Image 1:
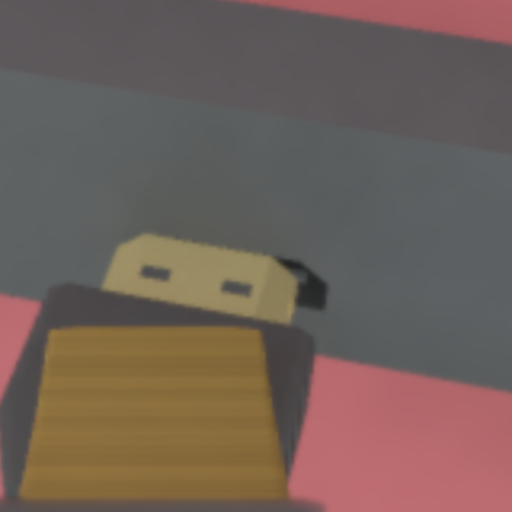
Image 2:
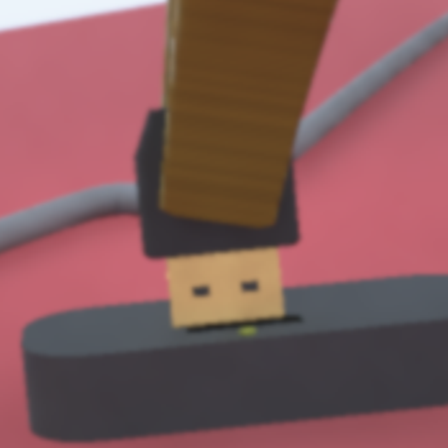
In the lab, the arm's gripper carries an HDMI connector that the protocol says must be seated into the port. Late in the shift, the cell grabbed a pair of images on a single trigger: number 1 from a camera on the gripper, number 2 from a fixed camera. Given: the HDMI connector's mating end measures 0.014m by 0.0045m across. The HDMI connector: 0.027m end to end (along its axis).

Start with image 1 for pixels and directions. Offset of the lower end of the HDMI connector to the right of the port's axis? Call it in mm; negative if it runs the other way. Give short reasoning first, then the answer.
Tip at (207, 265), port at (233, 272)
Gap along the axis ≈ 0.4 mm
Pushed straight in, it lands at (208, 261)
Its miss has a component of 27.2 px to the left
Scale that way ≈ 13.03 px/mm
Offset = 27.2 / 13.03 = 2.1 mm
Answer: -2.1
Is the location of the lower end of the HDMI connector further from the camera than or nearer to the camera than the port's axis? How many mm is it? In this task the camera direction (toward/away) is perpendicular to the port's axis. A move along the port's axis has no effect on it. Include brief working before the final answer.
Image 1: tip at (207, 265), port at (233, 272)
Image 2: tip at (227, 320), port at (244, 322)
Let g be the gap along the axis, d the offset away from image 1's camera, and s the offset to the right in image 1
s ≈ -2.1 mm
In image 1 it looks 0.1 mm out along the axis: 0.76 g + 0.65 d + 0.01 s = 0.1
In image 2 it looks 0.5 mm out along the axis: 0.97 g - 0.25 d - 0.03 s = 0.5
Solving: g = 0.4 mm, d = -0.3 mm
Answer: nearer, 0.3 mm
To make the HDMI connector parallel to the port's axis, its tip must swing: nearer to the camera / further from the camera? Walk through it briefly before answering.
If it were straight, the HDMI connector would be seen about 49° from end-on
It's seen about 44° from end-on
Its tail end leans 49 - 44 = 5° nearer to the camera, so its tip points further from the camera
Answer: nearer
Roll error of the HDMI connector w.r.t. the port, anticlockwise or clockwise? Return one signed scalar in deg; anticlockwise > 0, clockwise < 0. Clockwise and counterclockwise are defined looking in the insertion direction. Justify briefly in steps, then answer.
Across its tip, its midline runs from (119, 248) to (297, 281)
Matched to the port, that would run from (119, 248) to (297, 281)
So it's rolled about 0°
Answer: 0
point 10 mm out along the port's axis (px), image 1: (204, 371)
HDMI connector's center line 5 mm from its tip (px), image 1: (192, 309)
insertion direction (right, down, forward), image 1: [0.26, -0.79, 0.55]
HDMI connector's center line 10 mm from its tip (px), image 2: (220, 241)
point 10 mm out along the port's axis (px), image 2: (237, 245)
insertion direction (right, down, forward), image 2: [0.09, 0.99, 0.10]
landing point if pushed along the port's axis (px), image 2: (228, 323)
